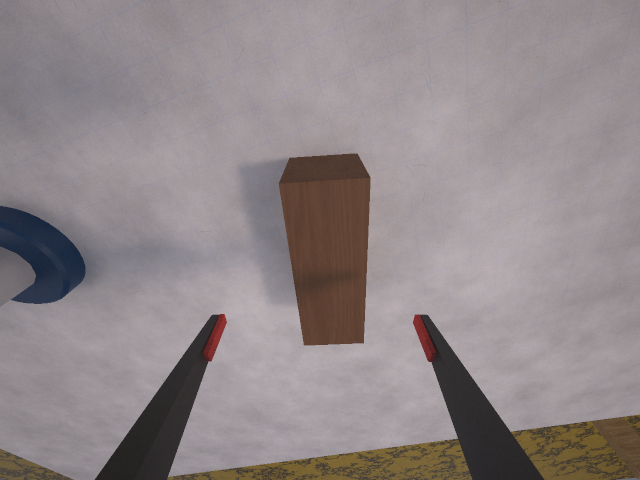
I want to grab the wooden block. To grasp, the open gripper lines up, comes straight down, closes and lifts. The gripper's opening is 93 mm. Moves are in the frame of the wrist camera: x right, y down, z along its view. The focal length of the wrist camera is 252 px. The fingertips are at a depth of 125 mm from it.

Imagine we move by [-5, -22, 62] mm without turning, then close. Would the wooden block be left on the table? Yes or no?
No

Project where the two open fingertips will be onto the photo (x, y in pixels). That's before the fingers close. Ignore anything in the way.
[250, 261] and [375, 262]

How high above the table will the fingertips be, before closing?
32 mm

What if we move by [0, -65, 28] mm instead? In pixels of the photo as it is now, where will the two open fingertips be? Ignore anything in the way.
[243, 196] and [396, 196]

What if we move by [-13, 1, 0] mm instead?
[199, 320] and [386, 320]
